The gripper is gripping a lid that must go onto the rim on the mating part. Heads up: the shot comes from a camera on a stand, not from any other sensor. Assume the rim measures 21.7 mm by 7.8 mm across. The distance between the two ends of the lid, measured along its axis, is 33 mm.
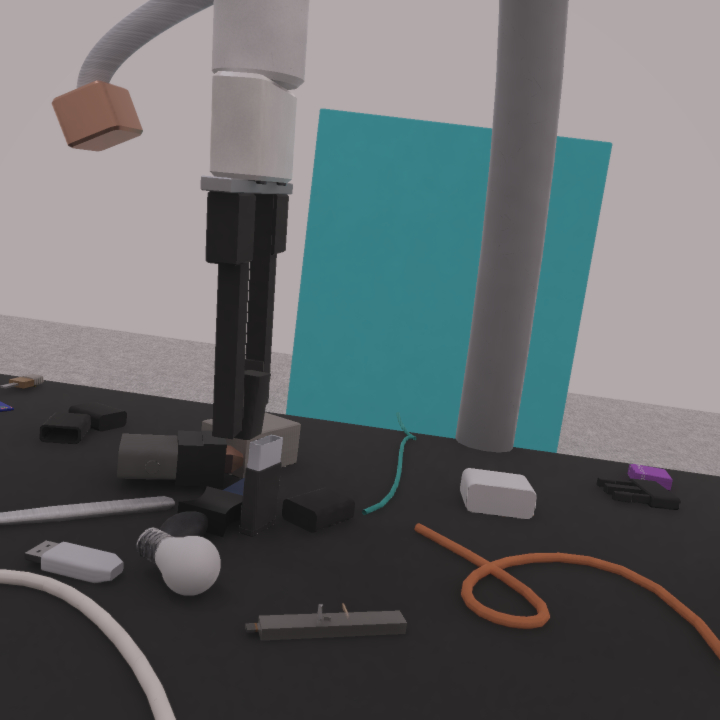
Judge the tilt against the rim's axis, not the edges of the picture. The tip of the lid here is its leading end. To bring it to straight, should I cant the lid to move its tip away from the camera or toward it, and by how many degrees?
Tip away from the camera, 5°
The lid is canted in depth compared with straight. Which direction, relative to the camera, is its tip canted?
Toward the camera
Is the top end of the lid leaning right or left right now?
Right
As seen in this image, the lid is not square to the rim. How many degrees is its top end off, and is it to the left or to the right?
3 degrees, to the right
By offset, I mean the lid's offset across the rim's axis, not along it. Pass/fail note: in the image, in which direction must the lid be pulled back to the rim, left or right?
Right
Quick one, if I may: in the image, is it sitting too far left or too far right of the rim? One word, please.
left
